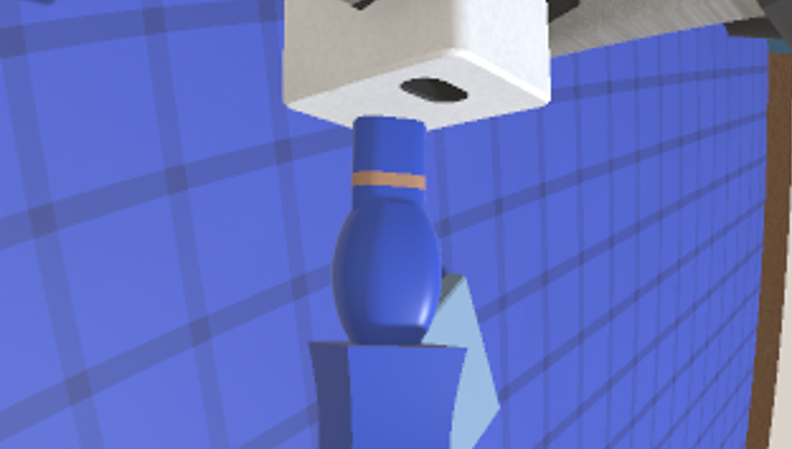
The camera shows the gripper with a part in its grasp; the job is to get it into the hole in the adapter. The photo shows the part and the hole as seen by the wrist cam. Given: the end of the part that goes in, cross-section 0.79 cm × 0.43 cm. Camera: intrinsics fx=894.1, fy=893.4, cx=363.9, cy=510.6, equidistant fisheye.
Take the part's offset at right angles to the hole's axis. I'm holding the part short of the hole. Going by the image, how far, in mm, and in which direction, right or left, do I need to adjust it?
4.8 mm, right
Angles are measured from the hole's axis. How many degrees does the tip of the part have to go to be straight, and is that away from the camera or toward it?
6°, away from the camera
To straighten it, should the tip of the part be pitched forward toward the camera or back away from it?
The tip should be pitched back away from the camera.
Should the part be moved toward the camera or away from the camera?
away from the camera
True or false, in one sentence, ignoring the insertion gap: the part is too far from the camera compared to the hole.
False, it is not too far from the camera.
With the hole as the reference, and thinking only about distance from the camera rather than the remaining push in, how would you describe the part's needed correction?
Further from the camera
